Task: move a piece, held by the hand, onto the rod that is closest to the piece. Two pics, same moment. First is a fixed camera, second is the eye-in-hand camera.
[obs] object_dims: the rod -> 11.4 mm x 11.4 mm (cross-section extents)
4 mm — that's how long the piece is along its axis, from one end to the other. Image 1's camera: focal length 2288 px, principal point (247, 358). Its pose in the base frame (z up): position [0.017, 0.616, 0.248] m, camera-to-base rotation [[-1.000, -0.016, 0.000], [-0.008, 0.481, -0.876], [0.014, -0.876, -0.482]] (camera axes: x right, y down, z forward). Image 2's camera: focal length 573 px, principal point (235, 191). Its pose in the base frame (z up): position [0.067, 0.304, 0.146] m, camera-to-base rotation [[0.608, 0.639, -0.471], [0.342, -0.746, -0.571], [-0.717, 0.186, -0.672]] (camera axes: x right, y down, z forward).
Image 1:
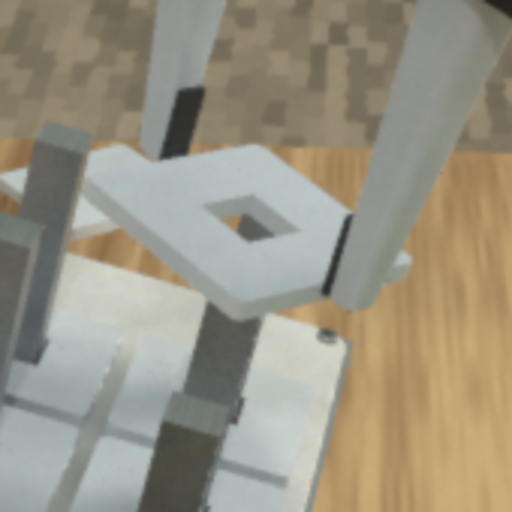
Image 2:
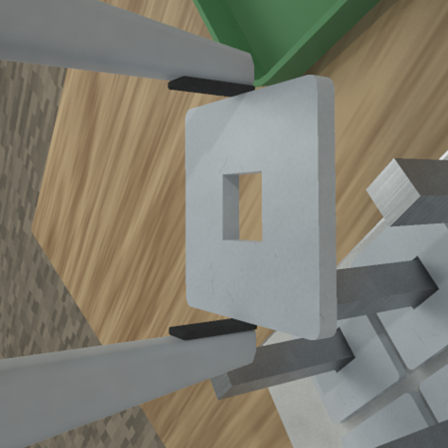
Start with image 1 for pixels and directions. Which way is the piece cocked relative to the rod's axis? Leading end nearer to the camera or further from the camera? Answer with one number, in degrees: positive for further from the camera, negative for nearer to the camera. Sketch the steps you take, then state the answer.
Leading end at (245, 237)
10 mm back along its center line: (259, 190)
If it were straight, that would be at (258, 190)
The difference has a component of 0.3 px nearer to the camera
At about 2.41 px/mm, that's 0.3 / 2.41 = 0.1 mm
Its back end leans asin(0.1 / 10) = 1° that way, so its leading end points further from the camera
So: +1
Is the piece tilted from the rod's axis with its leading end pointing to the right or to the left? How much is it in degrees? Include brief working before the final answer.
Leading end at (245, 237)
10 mm back along its center line: (259, 190)
If it were straight, that would be at (258, 190)
The difference has a component of 0.9 px to the right
At about 5.52 px/mm, that's 0.9 / 5.52 = 0.2 mm
Its back end leans asin(0.2 / 10) = 1° that way, so its leading end points to the left
So: 1° left
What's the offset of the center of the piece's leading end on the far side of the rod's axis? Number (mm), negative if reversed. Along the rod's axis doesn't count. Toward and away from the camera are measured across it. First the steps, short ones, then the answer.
Image 1: leading end at (245, 237), rod at (196, 413)
Image 2: leading end at (258, 206), rod at (391, 192)
Let g be the gap along the axis, d the offset away from image 1's camera, and s the offset to the right in image 1
s ≈ 0.0 mm
In image 1 it looks 33.5 mm out along the axis: 0.85 g + 0.52 d = 33.5
In image 2 it looks 2.4 mm across the axis (down is positive): 0.66 d - 0.75 s = 2.4
Solving: g = 37.2 mm, d = 3.6 mm
So: +3.6
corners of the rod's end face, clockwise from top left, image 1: (172, 390), (229, 407), (219, 437), (161, 419)
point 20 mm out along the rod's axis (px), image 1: (220, 325)
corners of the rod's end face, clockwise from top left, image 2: (393, 158), (420, 195), (389, 226), (365, 189)
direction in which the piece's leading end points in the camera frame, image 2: [0.83, 0.01, 0.56]
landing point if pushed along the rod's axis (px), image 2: (383, 202)
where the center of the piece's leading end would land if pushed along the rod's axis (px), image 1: (198, 404)
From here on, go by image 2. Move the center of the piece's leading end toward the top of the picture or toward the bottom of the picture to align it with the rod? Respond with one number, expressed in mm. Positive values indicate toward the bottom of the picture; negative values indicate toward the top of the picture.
-2.4
